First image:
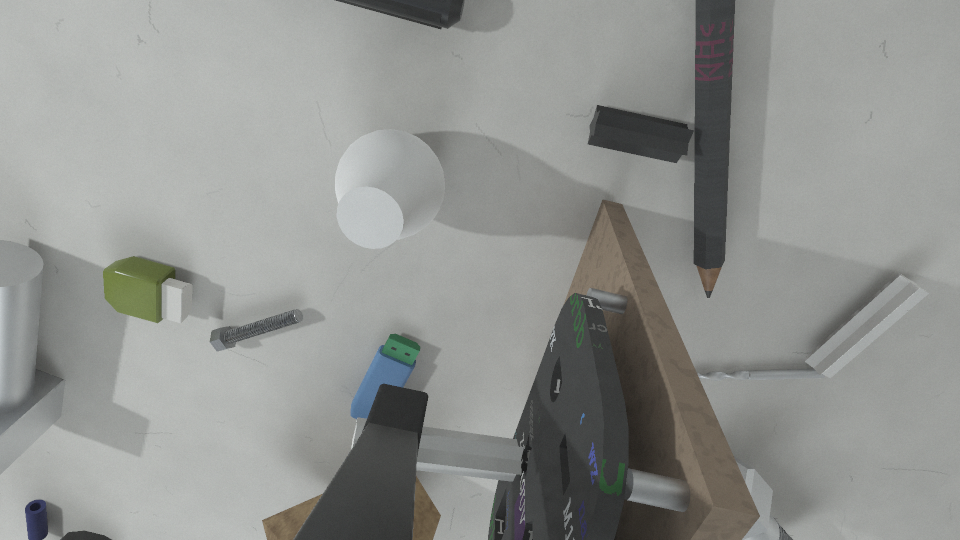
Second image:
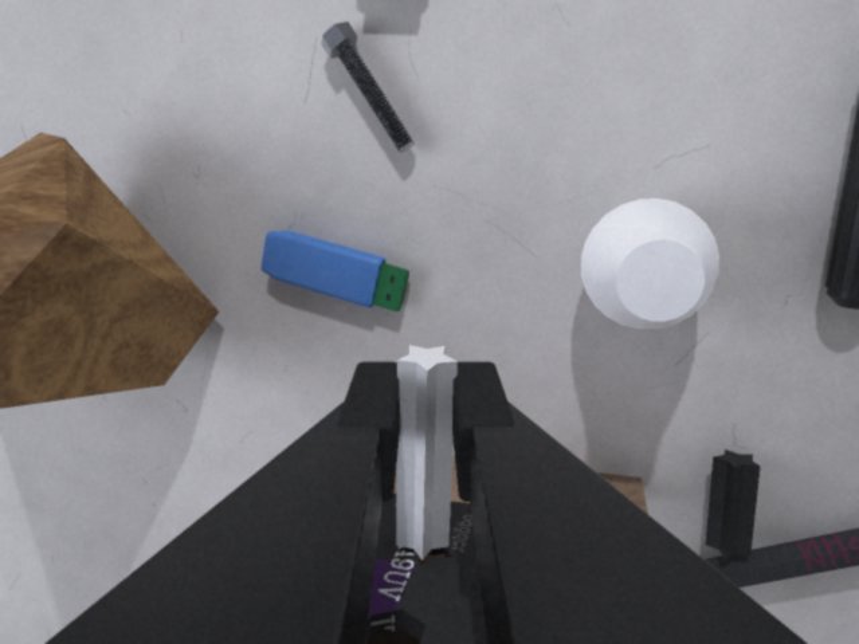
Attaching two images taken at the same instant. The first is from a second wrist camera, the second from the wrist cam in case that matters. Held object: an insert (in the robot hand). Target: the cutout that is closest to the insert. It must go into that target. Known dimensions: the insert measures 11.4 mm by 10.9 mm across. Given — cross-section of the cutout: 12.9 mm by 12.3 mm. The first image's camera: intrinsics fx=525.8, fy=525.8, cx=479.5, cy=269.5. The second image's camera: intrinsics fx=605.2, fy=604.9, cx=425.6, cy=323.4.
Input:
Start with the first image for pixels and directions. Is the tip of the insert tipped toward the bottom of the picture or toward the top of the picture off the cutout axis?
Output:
up
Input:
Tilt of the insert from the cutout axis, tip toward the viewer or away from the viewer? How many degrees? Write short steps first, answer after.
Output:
If it were straight, the insert would be seen about 79° from end-on
It's seen about 71° from end-on
Its rear end leans 79 - 71 = 8° toward the viewer, so its tip points away from the viewer
=> away, 8°
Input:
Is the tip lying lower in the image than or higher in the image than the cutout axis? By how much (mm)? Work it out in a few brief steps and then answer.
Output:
Tip at (516, 460), cutout at (525, 457)
Gap along the axis ≈ 2.3 mm
Pushed straight in, it lands at (524, 462)
Its miss has a component of 4.6 px toward the bottom of the picture
Scale that way ≈ 3.75 px/mm
Offset = 4.6 / 3.75 = 1.2 mm
=> lower, 1.2 mm
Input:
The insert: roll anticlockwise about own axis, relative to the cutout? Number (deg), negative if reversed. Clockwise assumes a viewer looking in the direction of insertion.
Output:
+14
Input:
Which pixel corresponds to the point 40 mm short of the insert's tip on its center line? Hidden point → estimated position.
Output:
(374, 442)
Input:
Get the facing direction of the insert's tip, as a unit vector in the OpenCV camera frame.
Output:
[0.96, 0.20, 0.21]
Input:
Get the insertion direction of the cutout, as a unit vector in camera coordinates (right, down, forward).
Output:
[0.97, 0.23, 0.05]
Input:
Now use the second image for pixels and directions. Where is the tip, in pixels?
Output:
(422, 539)
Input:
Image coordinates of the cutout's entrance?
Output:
(427, 547)
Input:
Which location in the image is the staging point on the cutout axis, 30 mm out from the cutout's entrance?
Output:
(428, 423)
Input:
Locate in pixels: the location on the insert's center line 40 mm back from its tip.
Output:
(426, 381)
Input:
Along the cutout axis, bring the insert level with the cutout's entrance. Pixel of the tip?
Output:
(422, 549)
